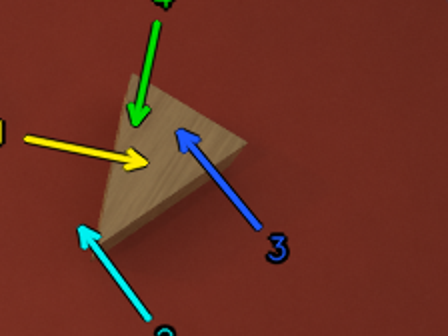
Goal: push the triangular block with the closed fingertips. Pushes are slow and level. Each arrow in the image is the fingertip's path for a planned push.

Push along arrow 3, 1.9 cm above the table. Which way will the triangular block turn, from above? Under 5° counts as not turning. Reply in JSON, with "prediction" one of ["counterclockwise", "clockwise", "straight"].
{"prediction": "counterclockwise"}
